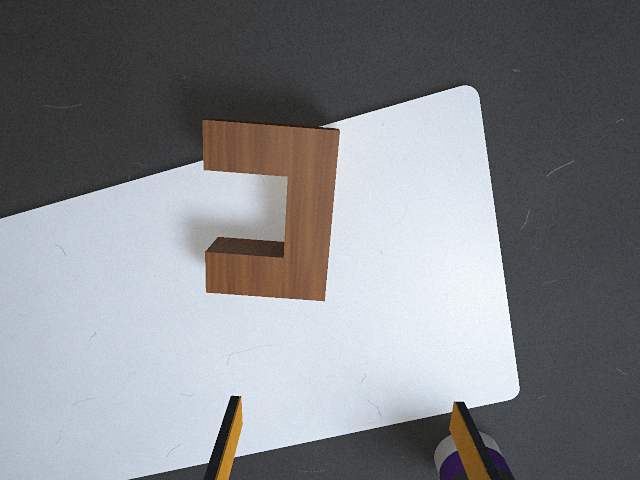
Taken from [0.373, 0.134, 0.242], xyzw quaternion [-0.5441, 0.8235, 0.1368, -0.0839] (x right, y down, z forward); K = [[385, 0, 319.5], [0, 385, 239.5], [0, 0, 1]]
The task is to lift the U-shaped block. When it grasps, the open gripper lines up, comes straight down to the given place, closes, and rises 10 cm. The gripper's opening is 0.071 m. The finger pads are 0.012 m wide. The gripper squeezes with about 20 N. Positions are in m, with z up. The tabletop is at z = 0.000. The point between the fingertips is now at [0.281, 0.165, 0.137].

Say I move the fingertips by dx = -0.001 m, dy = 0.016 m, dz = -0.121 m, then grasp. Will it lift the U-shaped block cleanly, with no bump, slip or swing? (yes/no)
no

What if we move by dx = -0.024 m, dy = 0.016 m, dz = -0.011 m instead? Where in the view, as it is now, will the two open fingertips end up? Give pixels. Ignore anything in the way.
[239, 447] and [421, 452]

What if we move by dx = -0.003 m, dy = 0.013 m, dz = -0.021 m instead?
[228, 387] and [406, 391]

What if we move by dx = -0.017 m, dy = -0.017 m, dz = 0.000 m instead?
[306, 431] and [512, 436]

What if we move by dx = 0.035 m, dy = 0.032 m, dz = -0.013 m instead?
[124, 337] and [324, 342]

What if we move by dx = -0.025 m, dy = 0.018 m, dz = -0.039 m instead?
[249, 399] and [402, 403]

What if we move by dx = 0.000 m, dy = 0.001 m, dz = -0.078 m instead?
[270, 302] and [404, 306]

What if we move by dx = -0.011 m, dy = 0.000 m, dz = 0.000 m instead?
[256, 434] and [460, 439]

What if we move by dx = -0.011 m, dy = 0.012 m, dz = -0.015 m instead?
[235, 412] and [419, 417]
